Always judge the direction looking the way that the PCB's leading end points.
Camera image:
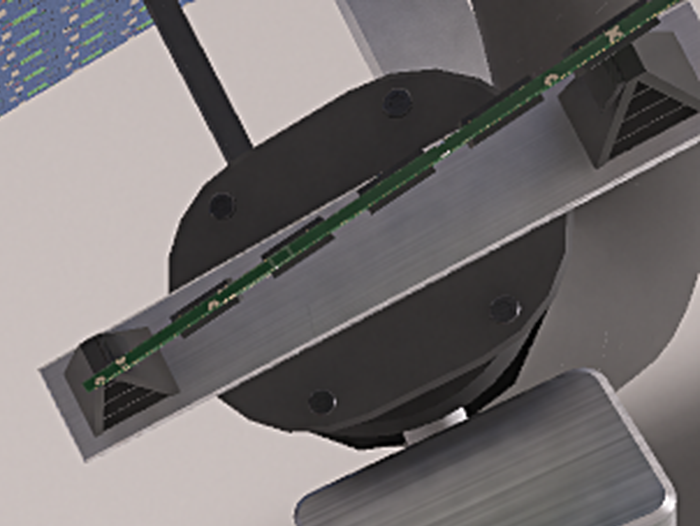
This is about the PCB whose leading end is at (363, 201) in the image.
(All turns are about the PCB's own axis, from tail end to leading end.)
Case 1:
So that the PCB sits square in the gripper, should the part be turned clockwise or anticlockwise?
Anticlockwise

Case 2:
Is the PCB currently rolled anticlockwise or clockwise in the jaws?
Clockwise
